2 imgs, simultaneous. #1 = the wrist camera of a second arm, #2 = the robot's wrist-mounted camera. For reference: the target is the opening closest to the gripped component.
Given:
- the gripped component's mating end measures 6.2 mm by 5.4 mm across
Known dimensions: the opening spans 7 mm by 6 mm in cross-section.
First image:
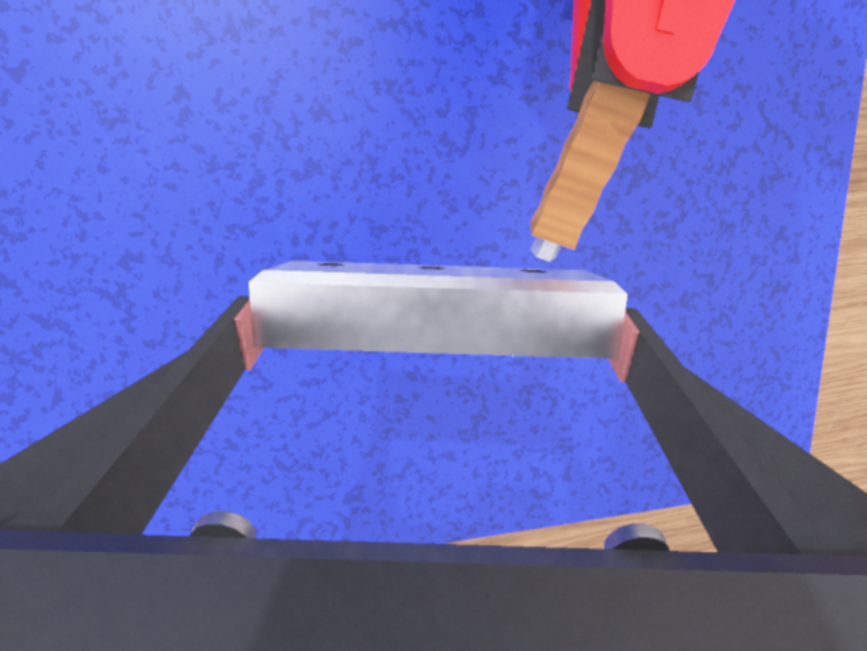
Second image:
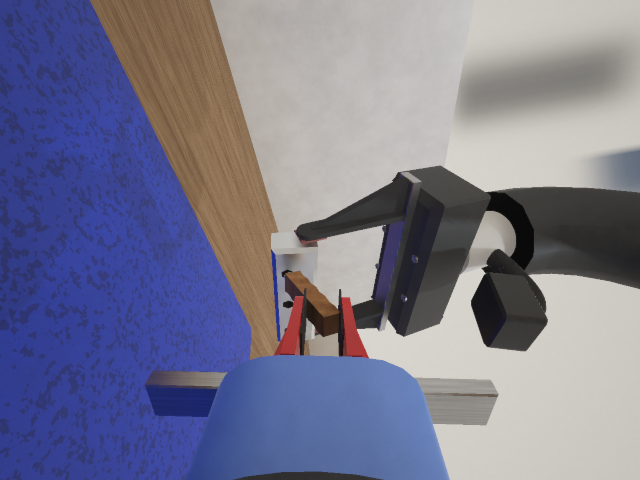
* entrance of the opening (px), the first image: [533, 271]
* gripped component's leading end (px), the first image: [542, 254]
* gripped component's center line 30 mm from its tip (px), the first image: [604, 124]
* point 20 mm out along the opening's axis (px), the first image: [540, 183]
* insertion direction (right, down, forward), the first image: [-0.03, 0.97, 0.22]
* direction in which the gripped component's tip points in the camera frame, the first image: [-0.29, 0.80, 0.53]
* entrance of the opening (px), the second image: [287, 274]
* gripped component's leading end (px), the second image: [289, 276]
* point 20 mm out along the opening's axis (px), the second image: [288, 302]
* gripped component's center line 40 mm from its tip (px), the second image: [324, 316]
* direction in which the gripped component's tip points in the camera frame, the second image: [-0.45, -0.32, 0.84]
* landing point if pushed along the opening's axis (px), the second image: [288, 271]
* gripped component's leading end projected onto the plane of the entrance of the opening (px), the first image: [541, 271]
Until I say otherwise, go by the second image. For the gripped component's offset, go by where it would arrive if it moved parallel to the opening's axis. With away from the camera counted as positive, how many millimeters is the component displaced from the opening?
-1.6 mm
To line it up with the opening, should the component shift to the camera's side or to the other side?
the other side
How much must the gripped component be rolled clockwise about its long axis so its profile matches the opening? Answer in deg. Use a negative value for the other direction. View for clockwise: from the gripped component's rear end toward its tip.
-4
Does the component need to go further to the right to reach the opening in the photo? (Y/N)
N
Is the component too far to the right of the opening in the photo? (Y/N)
Y
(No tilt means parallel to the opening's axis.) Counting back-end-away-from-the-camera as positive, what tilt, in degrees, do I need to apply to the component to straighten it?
16 degrees
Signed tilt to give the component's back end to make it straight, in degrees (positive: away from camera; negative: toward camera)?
+16°
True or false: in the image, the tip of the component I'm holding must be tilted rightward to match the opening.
True
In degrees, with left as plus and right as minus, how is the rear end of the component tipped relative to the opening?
-20°
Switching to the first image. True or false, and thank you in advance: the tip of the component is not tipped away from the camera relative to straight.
False
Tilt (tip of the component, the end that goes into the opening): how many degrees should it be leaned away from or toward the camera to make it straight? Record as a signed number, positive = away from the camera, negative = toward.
-17°
